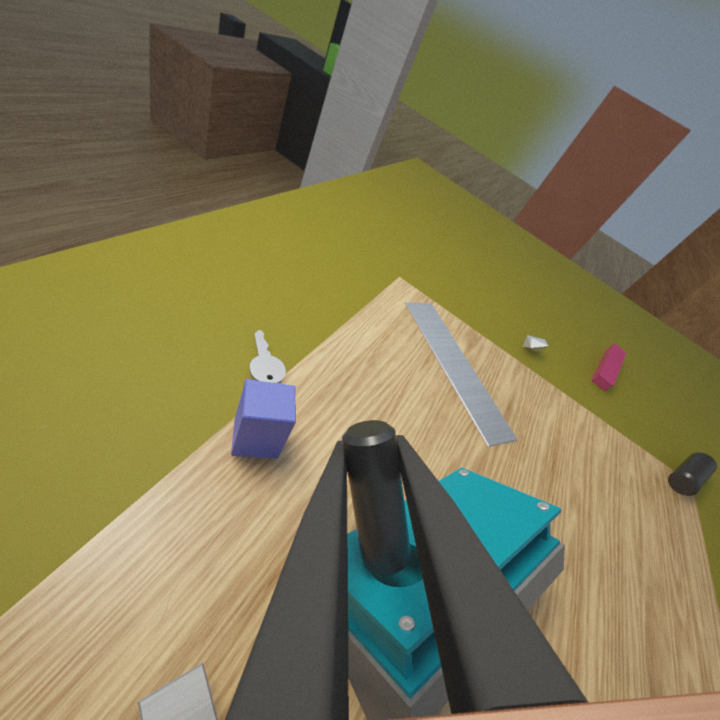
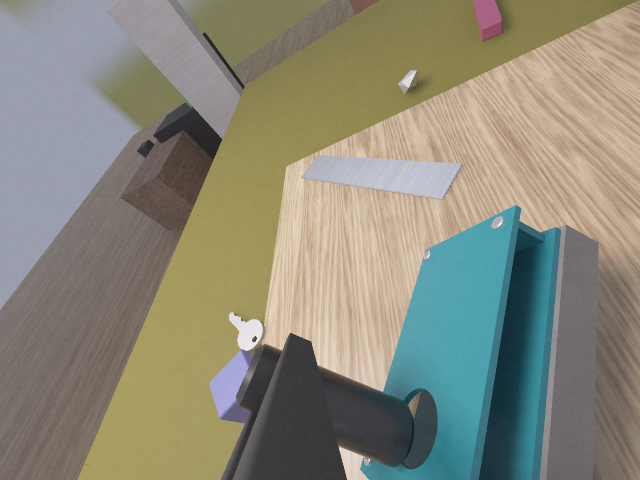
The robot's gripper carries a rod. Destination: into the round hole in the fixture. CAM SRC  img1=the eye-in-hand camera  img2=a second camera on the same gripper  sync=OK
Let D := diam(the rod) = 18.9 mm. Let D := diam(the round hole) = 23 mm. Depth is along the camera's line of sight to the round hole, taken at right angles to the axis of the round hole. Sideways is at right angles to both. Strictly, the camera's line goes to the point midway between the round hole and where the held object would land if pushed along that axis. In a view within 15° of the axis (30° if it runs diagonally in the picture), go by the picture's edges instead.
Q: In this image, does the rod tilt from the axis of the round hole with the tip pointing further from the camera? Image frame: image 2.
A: No
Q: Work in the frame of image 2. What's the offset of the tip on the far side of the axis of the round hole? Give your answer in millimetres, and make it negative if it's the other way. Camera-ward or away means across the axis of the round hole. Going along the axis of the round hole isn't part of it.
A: 2.4
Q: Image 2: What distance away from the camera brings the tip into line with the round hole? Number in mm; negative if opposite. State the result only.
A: -2.4
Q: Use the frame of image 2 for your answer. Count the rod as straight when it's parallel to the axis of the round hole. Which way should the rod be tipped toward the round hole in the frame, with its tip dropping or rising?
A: dropping
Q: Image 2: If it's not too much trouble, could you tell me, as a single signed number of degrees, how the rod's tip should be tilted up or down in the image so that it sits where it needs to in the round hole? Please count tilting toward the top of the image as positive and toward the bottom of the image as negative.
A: -3°
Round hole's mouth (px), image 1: [398, 562]
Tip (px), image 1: [386, 560]
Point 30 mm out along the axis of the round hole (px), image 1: [394, 492]
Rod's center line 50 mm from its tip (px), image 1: [369, 437]
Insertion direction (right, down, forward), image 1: [0.08, 0.97, 0.21]
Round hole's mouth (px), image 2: [414, 425]
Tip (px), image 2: [401, 434]
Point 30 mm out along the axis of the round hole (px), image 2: [331, 386]
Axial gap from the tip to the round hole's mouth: 2.1 mm
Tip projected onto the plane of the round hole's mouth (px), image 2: [407, 436]
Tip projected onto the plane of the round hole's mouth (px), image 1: [387, 564]
